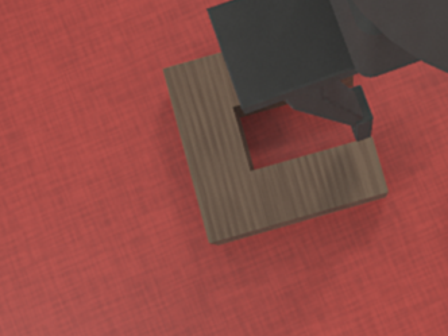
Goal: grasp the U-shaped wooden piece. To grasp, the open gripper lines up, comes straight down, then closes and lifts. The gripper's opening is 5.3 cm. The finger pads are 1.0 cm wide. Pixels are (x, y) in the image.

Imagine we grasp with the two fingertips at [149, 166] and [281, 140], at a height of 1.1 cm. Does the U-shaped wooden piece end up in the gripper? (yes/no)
yes
